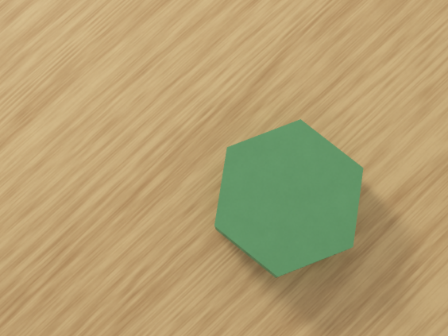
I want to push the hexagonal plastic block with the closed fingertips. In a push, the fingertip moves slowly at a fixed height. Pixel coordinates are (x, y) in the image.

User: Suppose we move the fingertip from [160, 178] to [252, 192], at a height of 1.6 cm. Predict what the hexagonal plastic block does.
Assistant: It slides along with almost no turn.
